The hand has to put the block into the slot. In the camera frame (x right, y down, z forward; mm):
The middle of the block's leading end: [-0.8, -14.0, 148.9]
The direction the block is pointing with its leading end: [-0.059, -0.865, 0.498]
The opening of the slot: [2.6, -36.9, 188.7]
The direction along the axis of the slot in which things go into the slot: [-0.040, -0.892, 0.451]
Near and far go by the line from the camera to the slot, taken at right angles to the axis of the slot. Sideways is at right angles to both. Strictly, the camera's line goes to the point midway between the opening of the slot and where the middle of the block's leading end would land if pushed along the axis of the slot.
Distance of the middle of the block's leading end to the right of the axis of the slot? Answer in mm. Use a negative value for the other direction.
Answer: -4.1
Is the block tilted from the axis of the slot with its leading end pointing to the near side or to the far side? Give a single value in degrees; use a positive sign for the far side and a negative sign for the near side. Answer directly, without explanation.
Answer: 3.0
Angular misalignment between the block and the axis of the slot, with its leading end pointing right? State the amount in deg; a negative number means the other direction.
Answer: -1.2
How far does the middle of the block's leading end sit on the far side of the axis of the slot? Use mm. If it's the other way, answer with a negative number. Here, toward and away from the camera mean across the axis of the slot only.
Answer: -25.4
